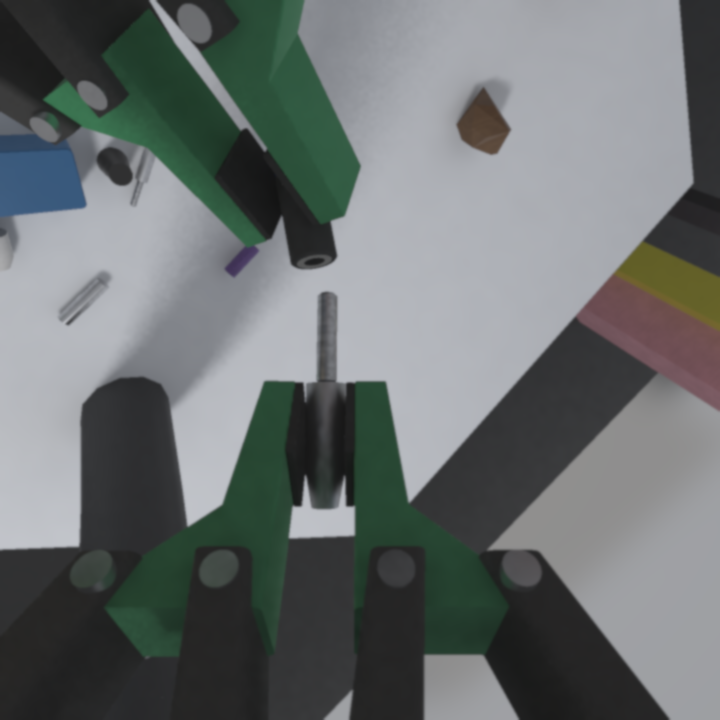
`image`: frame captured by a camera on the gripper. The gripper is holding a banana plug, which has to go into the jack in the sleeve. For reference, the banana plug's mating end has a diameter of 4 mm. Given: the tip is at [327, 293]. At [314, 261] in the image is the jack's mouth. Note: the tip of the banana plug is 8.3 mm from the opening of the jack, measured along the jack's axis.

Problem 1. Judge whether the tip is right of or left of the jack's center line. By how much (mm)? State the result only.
1 mm right
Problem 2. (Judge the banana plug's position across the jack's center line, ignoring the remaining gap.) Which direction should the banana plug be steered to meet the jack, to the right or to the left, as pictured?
It should be steered to the left.
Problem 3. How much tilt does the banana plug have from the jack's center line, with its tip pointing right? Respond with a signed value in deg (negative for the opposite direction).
11
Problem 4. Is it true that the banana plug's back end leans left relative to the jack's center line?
yes
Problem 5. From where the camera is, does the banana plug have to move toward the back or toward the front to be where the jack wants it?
back
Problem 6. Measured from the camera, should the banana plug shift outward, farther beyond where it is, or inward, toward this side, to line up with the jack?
Outward
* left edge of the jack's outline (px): [303, 263]
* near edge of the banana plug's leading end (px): [327, 291]
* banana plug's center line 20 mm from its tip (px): [326, 394]
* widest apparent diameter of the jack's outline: 21 px
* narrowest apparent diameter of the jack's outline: 7 px
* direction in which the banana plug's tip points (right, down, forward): [0.00, -0.99, 0.14]
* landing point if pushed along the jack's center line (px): [320, 254]
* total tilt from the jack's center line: 11 degrees
